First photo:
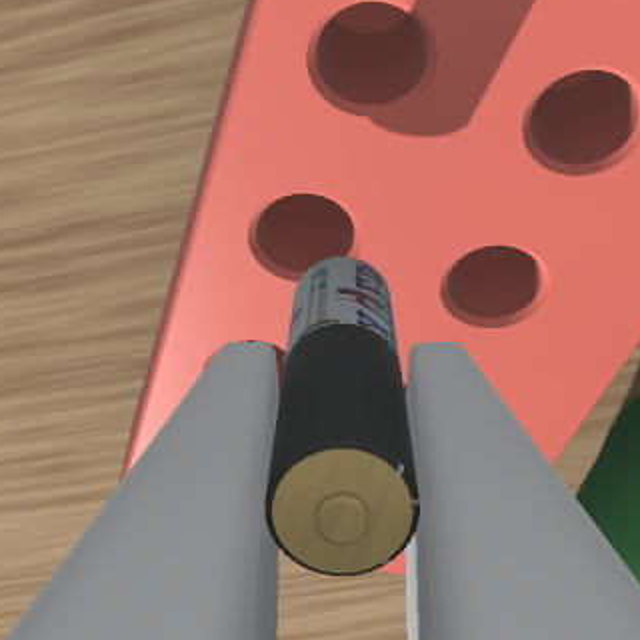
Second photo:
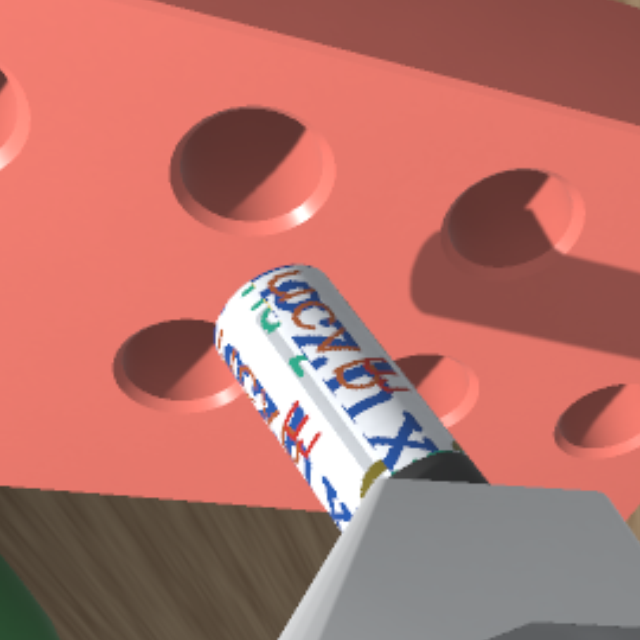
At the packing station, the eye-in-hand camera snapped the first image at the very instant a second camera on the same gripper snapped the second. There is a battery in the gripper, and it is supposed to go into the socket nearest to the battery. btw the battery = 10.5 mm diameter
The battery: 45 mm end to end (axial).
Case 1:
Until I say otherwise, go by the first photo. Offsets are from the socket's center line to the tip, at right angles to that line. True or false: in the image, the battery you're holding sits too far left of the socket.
False
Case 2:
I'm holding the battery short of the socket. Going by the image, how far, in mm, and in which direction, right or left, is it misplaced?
4 mm, right
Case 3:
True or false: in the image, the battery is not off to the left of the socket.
True
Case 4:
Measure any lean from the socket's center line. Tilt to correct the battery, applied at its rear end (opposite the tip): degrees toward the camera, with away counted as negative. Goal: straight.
-22°
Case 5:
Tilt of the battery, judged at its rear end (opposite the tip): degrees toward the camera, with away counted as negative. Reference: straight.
22°
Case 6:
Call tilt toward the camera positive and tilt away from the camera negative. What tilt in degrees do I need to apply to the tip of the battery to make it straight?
+22°
